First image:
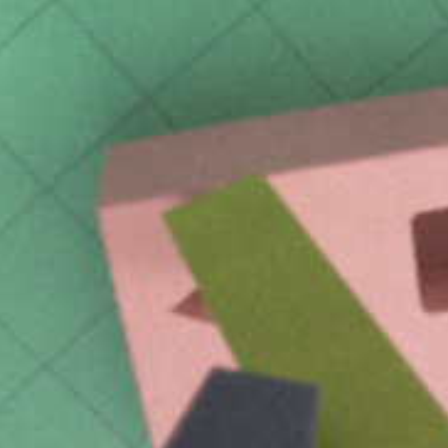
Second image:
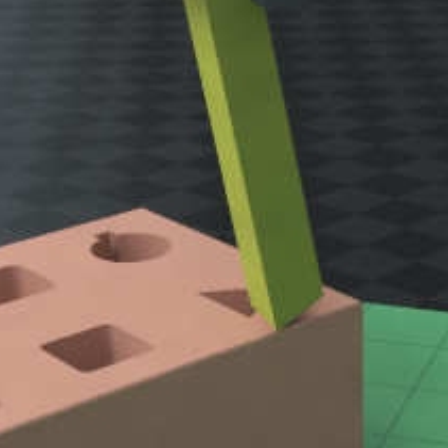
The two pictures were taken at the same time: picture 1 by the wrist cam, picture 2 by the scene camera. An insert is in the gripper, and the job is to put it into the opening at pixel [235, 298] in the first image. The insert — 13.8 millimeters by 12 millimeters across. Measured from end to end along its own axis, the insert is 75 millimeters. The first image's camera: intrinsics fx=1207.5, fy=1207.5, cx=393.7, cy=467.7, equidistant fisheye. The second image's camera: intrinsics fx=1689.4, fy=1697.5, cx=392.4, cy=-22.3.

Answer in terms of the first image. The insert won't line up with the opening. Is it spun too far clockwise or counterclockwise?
It's spun 20° too far clockwise.

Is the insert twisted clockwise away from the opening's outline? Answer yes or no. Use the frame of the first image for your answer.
Yes

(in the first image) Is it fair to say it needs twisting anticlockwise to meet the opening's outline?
Yes

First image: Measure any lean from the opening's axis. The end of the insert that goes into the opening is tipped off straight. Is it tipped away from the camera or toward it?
toward

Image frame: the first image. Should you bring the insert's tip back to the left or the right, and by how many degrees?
The right, 10°

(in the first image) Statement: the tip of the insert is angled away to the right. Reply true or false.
false

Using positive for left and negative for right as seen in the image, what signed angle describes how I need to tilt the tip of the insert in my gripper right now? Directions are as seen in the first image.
-10°

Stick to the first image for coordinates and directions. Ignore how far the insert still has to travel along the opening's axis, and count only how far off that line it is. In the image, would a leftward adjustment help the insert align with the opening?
No

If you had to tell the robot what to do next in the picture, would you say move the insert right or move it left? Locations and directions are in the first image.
I'd say move it right.

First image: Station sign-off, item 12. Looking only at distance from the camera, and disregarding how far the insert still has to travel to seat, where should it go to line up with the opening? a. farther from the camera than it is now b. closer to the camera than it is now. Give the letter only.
a
